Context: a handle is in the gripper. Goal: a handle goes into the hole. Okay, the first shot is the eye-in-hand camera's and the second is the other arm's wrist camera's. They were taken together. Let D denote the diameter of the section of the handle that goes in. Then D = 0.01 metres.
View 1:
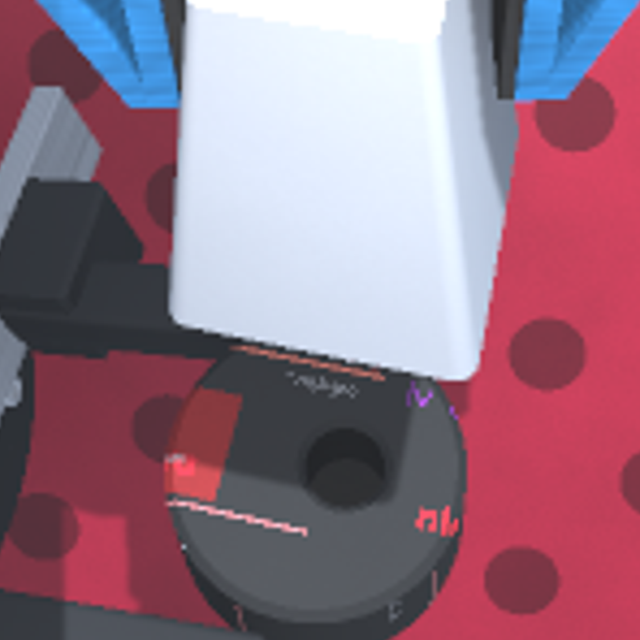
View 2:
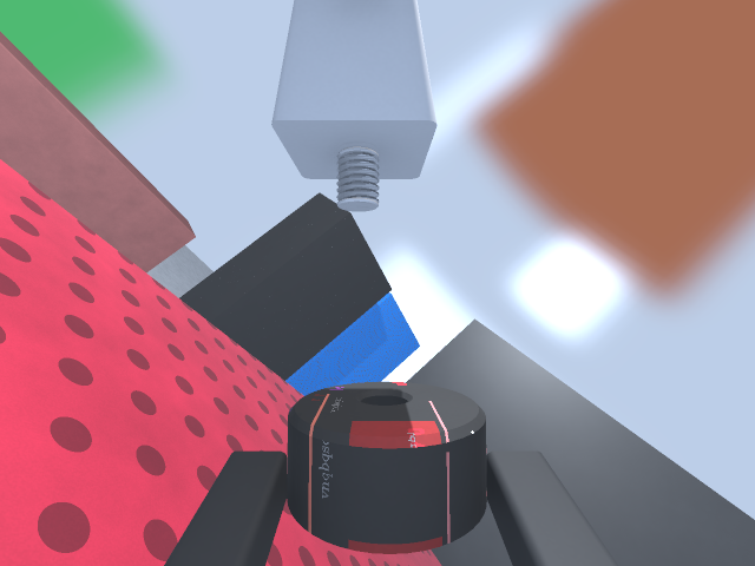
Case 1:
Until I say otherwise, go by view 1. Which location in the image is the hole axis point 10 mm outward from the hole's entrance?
(342, 434)
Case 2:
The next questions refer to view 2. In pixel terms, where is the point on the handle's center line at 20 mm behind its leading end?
(358, 121)
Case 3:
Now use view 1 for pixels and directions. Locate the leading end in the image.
(352, 268)
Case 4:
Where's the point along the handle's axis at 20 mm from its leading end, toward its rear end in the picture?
(348, 175)
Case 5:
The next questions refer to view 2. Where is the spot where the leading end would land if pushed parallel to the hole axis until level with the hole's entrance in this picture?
(357, 396)
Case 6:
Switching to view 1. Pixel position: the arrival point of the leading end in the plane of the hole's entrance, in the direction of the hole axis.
(359, 421)
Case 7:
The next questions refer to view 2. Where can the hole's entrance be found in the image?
(384, 397)
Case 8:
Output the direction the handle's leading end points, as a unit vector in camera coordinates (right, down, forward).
[0.00, 1.00, -0.04]
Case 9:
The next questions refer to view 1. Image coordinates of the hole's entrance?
(344, 464)
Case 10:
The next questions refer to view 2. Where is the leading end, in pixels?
(357, 206)
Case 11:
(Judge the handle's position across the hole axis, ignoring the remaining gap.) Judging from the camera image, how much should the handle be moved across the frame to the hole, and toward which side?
6.0 mm toward the right
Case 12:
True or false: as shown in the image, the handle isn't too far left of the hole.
False
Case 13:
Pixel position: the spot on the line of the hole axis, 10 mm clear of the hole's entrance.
(384, 351)
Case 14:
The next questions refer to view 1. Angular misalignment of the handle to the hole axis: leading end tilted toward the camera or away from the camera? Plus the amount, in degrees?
0 degrees
